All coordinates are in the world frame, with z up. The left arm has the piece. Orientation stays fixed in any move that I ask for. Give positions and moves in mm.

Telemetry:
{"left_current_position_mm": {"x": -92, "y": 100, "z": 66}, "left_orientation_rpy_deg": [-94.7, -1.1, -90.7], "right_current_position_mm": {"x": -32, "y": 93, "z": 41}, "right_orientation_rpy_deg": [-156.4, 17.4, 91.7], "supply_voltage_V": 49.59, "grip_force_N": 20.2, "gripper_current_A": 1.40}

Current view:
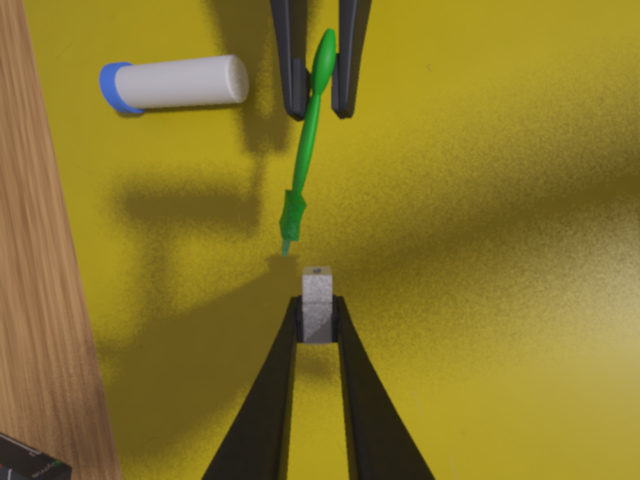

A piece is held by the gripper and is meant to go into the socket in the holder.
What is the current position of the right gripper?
{"x": -32, "y": 93, "z": 41}

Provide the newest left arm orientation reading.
[-94.7, -1.1, -90.7]
